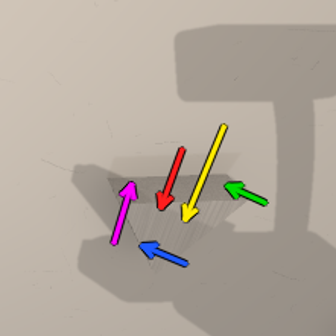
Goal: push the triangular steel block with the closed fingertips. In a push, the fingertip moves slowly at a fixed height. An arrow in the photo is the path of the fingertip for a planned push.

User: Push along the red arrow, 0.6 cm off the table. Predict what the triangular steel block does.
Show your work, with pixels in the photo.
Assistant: The push goes from [182, 149] to [161, 207].
In the photo, it goes mostly down.
The center of mass is at [165, 215]. Projected to the push's height, it's at [161, 208].
The push's line passes through the center of mass.
Pushing down, through the center of mass, slides it with almost no turn.
Answer: It slides along with almost no turn.
